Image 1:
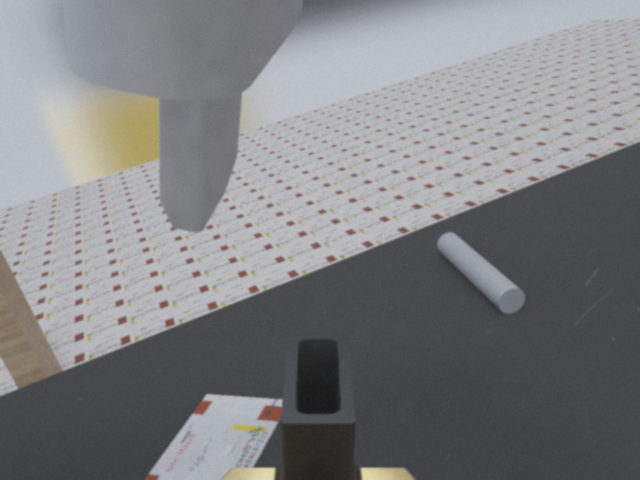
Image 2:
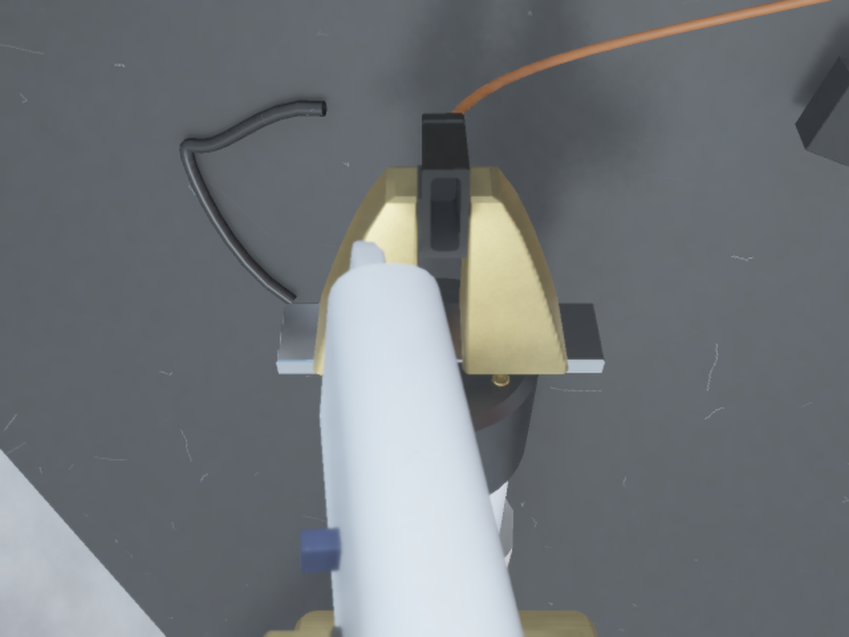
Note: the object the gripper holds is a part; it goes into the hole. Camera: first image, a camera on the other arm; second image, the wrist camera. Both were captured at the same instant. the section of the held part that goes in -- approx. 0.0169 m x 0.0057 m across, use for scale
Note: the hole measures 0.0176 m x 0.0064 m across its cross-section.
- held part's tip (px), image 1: [200, 207]
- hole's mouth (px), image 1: [318, 373]
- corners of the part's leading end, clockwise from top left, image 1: [199, 183], [226, 189], [200, 233], [169, 227]
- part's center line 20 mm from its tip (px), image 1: [206, 60]
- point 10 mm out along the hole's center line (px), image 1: [318, 315]
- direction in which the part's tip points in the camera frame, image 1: [-0.15, 0.82, 0.56]
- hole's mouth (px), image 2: [445, 215]
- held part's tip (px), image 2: [361, 266]
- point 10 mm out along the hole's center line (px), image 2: [446, 239]
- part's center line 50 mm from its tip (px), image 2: [396, 505]
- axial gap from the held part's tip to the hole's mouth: 25.2 mm
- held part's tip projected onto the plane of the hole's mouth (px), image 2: [369, 201]
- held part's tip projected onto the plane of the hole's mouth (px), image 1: [214, 359]

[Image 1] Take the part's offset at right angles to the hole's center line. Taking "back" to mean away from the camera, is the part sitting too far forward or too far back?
too far back

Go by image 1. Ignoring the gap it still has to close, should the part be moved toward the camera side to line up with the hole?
Yes

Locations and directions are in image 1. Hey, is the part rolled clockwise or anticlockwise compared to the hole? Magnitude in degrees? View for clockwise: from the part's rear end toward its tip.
clockwise, 8°

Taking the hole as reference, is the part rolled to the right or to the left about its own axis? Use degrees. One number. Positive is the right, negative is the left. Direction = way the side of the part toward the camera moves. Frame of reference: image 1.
-8

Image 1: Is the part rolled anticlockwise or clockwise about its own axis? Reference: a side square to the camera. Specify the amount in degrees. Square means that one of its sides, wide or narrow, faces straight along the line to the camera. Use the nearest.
clockwise, 16°

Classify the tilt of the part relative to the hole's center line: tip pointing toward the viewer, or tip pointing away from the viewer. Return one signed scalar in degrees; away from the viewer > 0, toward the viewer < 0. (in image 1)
10

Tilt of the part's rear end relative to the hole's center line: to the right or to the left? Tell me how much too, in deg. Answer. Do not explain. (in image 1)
right, 8°

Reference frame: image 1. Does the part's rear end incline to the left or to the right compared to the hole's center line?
right
